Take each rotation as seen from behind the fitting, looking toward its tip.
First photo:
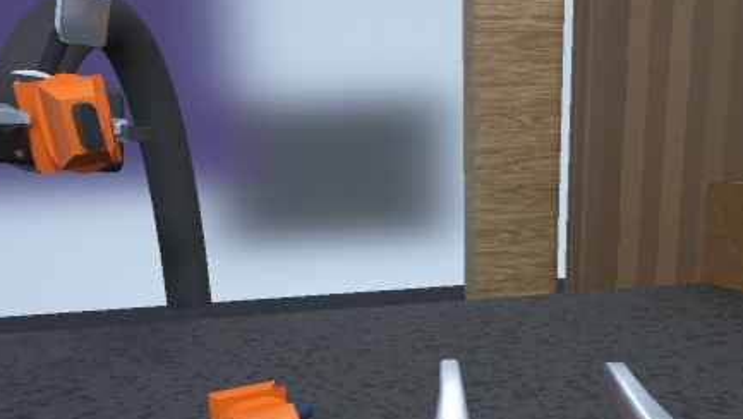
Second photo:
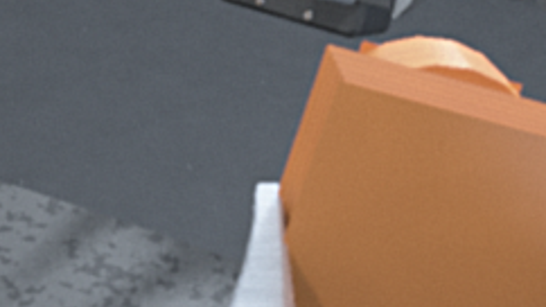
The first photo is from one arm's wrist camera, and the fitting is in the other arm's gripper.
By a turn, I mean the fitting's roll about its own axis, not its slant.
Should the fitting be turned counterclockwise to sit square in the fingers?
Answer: Yes

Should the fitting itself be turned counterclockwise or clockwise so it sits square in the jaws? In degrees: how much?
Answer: 15° counterclockwise
